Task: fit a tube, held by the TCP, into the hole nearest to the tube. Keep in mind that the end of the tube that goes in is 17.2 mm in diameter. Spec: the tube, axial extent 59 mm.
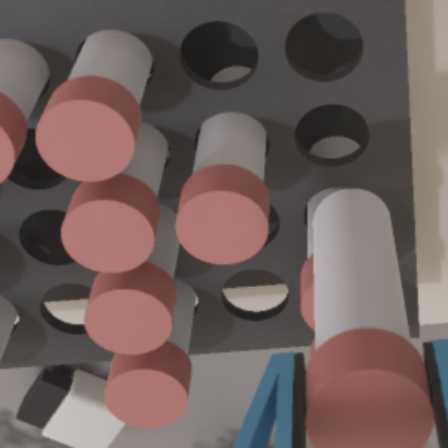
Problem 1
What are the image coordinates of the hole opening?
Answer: (332, 136)
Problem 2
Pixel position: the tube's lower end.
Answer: (351, 220)
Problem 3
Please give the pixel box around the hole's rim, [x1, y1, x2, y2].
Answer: [294, 104, 369, 166]
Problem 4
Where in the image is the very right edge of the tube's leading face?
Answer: (386, 217)
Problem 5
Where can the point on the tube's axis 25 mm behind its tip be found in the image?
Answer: (357, 289)
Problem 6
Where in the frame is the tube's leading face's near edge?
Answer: (349, 189)
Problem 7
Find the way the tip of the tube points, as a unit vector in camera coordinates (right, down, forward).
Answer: [-0.02, -0.33, 0.94]
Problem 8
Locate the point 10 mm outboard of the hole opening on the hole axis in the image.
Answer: (333, 158)
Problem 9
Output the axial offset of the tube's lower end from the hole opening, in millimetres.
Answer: 32.9
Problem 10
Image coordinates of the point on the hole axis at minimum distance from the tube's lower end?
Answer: (336, 219)
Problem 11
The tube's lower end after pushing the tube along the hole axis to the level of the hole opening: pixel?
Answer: (345, 137)
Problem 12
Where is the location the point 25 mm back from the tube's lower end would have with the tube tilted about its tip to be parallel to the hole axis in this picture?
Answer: (357, 301)
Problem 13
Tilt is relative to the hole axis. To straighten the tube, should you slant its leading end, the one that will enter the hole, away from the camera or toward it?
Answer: toward
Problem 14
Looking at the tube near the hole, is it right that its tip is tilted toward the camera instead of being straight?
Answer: No
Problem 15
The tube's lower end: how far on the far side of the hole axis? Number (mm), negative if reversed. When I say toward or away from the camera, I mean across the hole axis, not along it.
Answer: 0.6
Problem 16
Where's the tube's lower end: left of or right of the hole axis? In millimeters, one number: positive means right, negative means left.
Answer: 3.3
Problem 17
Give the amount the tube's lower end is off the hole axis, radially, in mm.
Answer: 3.3
